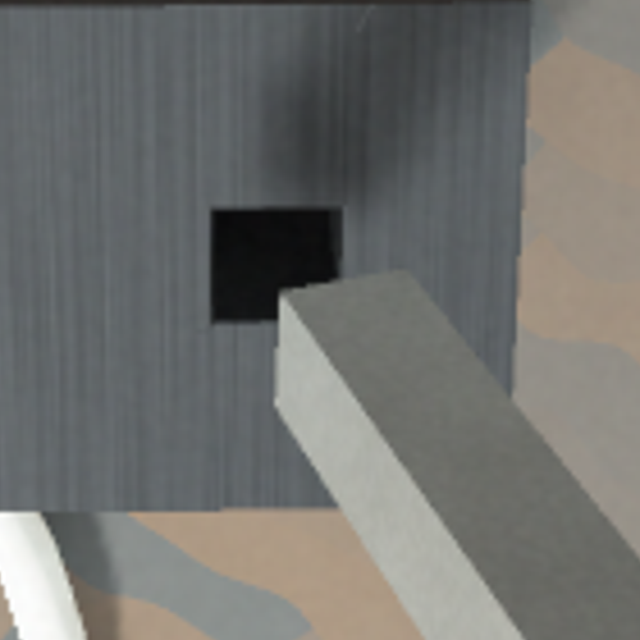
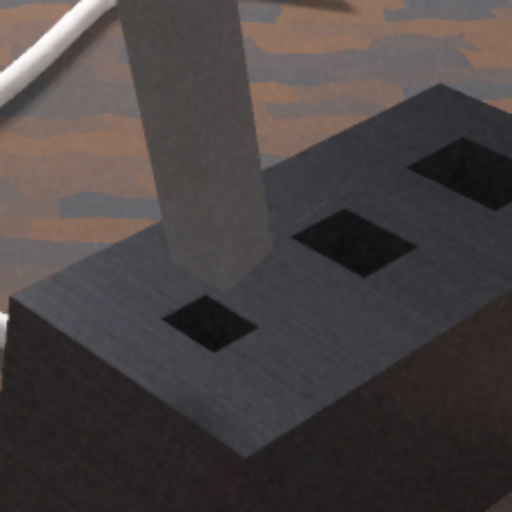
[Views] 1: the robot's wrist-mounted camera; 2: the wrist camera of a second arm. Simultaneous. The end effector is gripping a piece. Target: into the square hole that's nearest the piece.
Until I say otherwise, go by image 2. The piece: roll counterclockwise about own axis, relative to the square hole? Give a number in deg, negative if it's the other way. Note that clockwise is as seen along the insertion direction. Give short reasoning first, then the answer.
Across its tip, its midline runs from x=201, y=278 to x=243, y=241
Matched to the square hole, that would run from x=201, y=278 to x=242, y=241
So it's rolled about 1° clockwise
Final answer: -1
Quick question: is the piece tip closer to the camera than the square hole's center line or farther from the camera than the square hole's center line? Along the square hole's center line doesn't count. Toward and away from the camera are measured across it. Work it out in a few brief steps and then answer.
Image 2: tip at x=222, y=259, square hole at x=210, y=322
Image 1: tip at x=337, y=332, square hole at x=277, y=266
Let g be the gap along the axis, d the offset away from image 2's camera, and s the offset to the right in image 2
s ≈ 0.0 mm
In image 2 it looks 8.5 mm out along the axis: 0.81 g + 0.59 d = 8.5
In image 1 it looks 3.8 mm across the axis (right is positive): -0.86 d - 0.51 s = 3.8
Solving: g = 13.7 mm, d = -4.4 mm
Final answer: Closer
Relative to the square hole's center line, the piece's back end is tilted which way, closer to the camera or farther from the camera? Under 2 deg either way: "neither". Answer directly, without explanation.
Closer
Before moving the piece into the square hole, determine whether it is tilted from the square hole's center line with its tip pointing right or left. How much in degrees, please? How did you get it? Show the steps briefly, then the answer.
Tip at x=222, y=259
30 mm back along its center line: x=192, y=89
If it were straight, that would be at x=261, y=58
The difference has a component of 61.7 px left
At about 8.55 px/mm, that's 61.7 / 8.55 = 7.2 mm
Its back end leans asin(7.2 / 30) = 14° that way, so its tip points right
Final answer: Right, 14 deg
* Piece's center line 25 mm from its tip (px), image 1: x=502, y=562
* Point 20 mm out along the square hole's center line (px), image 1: x=287, y=415
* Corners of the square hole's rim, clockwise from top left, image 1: x=213, y=209, x=342, y=208, x=340, y=321, x=213, y=323
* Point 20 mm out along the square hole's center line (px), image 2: x=233, y=203
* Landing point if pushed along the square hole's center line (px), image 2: x=206, y=340
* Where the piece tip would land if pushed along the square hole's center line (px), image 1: x=326, y=236
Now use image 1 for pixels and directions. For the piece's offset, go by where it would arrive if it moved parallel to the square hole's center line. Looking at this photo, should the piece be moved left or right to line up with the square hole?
It should be moved left.
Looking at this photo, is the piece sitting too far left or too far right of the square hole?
It's sitting too far right.
